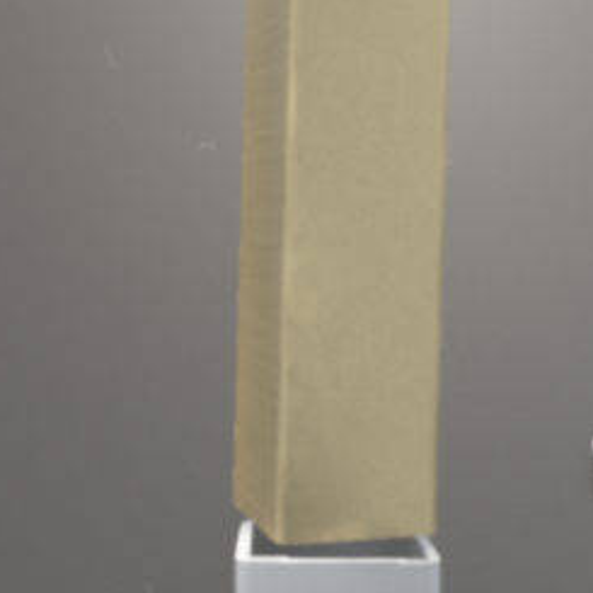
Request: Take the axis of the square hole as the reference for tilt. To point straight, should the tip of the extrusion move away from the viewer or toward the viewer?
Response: toward
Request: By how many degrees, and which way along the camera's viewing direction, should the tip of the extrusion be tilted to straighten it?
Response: 4° toward the camera
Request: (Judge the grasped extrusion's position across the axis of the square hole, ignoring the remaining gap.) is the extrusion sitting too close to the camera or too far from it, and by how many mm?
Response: too far from the camera, 2 mm
